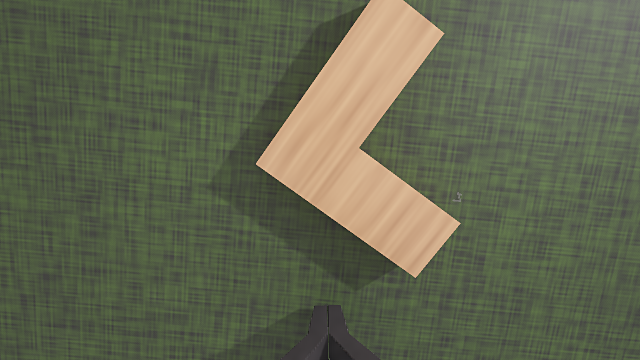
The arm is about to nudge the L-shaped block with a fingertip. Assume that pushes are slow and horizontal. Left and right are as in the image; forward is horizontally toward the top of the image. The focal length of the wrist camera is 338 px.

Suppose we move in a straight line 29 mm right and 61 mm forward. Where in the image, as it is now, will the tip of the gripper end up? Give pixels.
(403, 174)

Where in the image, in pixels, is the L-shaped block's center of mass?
(361, 145)

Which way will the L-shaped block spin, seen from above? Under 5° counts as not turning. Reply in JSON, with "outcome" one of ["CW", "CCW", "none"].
{"outcome": "CCW"}

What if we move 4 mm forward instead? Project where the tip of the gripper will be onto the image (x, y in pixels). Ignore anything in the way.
(327, 313)
